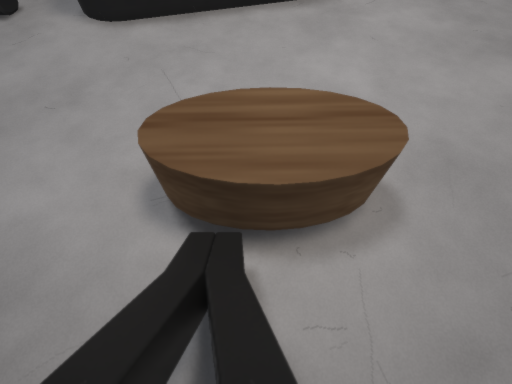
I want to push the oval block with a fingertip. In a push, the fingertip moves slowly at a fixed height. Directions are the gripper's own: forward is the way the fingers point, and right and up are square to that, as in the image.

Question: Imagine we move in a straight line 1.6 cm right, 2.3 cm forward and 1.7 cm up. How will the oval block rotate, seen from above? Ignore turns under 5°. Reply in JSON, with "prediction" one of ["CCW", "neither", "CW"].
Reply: {"prediction": "neither"}
